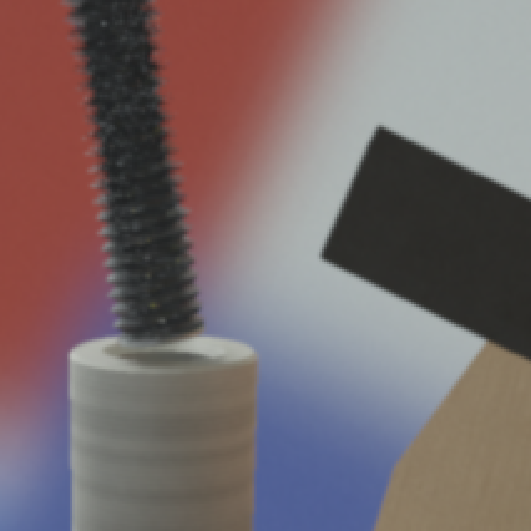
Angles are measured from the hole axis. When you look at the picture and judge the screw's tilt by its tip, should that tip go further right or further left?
The tip should go further left.
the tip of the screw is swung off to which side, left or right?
right
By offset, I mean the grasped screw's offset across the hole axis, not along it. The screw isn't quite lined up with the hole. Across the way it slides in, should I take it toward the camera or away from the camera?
away
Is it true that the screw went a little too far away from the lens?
No
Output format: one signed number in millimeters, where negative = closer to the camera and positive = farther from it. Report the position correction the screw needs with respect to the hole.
3
